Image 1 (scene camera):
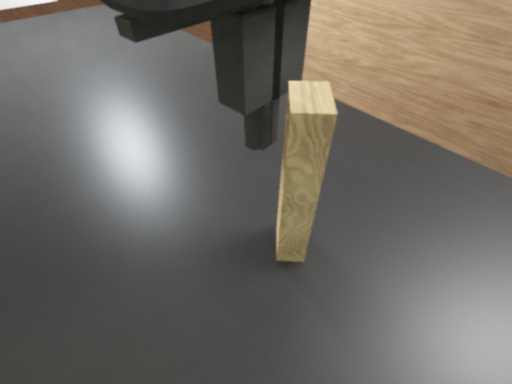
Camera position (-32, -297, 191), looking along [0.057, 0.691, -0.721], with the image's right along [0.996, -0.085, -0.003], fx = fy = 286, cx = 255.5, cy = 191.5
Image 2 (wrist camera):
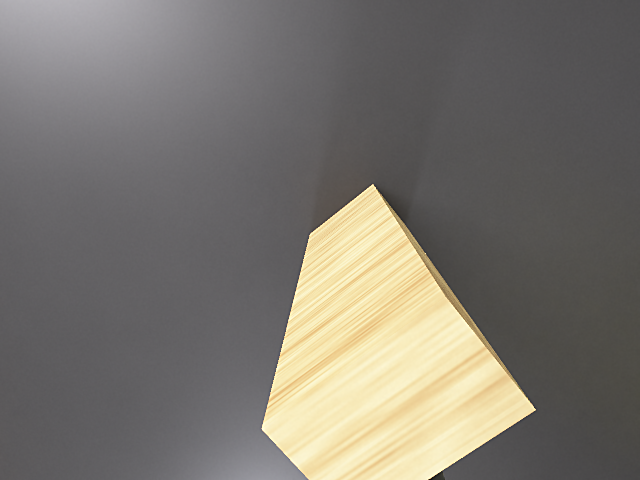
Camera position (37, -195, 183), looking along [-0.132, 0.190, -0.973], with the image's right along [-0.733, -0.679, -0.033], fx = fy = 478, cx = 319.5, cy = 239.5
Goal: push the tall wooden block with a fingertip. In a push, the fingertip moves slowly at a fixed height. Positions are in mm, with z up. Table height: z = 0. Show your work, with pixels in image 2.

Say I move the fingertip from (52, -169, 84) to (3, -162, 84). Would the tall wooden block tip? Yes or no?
Center of mass: (367, 278)
Path: (197, 169) to (349, 345)
The push is 84 mm up, and the edge of the base is 12 mm past the center of mass.
Tipping takes table friction over about 0.1, and most tables have more.
Answer: Yes
